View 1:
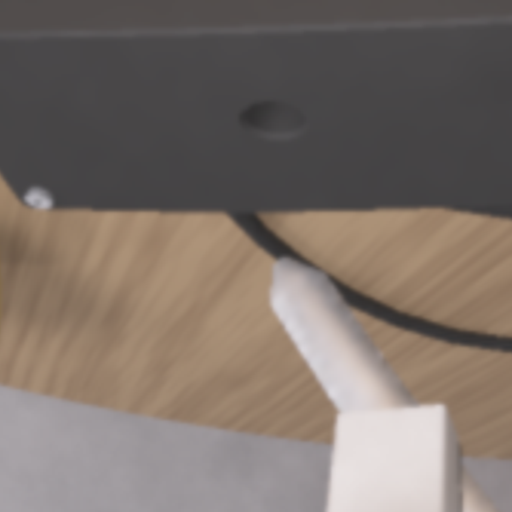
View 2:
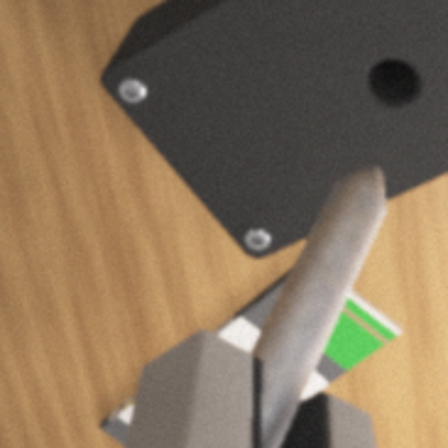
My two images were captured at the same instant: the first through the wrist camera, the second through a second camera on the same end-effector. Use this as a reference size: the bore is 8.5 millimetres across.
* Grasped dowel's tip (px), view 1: [281, 264]
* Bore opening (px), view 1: [274, 121]
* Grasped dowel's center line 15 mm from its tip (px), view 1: [340, 352]
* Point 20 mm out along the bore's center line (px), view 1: [264, 252]
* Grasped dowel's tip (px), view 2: [374, 169]
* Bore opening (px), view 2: [392, 82]
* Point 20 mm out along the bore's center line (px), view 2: [390, 161]
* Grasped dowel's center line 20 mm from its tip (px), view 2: [310, 301]
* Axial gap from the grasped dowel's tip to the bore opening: 21.3 mm
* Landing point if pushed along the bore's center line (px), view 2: [378, 84]
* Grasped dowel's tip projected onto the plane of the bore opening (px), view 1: [290, 124]
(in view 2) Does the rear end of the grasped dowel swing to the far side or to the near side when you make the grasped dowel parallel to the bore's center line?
Near side
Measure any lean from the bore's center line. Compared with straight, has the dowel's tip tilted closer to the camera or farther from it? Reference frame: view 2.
Closer to the camera.
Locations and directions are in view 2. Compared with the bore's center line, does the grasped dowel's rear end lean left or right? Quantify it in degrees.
21° left
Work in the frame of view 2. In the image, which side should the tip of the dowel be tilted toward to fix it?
Left
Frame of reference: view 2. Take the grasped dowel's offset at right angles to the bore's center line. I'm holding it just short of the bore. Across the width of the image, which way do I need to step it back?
To the right.
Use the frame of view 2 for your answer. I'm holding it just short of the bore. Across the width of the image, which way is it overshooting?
To the left.
